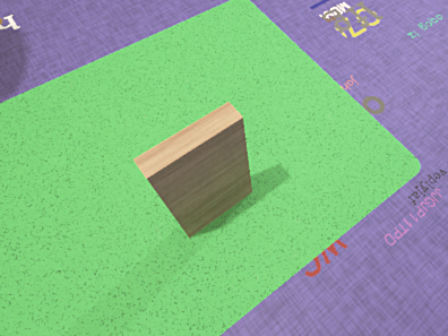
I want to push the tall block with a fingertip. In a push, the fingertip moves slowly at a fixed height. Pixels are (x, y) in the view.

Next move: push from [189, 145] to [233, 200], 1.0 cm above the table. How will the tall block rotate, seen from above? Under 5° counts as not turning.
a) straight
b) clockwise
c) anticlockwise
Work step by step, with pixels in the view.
In the view, it goes mostly down.
The center of mass is at [206, 179]. Projected to the push's height, it's at [215, 202].
The push's line passes right of the center of mass.
Pushing down, right of the center of mass, turns it clockwise.
Answer: b
